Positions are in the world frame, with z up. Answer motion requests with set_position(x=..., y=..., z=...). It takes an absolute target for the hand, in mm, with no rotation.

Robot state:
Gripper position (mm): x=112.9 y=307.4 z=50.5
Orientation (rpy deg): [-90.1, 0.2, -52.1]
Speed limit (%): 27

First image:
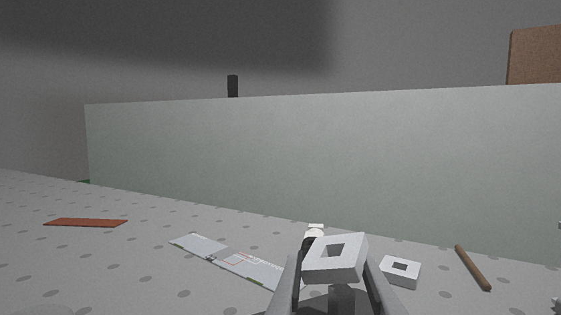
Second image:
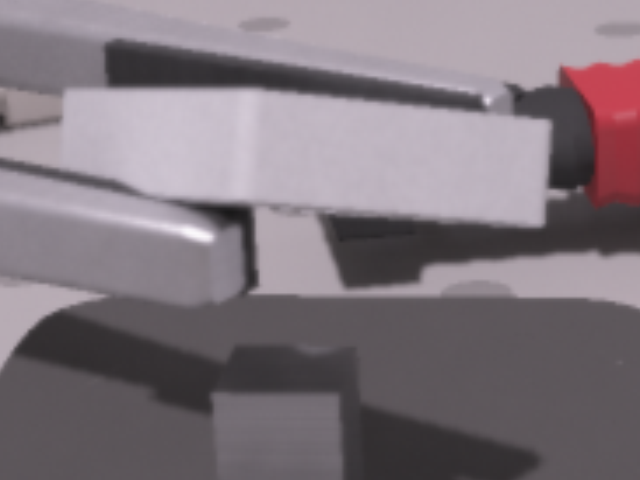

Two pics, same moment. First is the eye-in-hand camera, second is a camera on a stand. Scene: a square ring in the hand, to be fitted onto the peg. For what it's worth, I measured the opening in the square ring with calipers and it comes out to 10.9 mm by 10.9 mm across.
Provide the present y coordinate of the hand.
307.4
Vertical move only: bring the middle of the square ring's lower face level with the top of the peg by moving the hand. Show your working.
Now at x=112.9 y=307.4 z=50.5
Move by x=0.0 y=0.0 z=-13.0
x: 112.9 + 0.0 = 112.9
y: 307.4 + 0.0 = 307.4
z: 50.5 - 13.0 = 37.5
So: set_position(x=112.9, y=307.4, z=37.5)
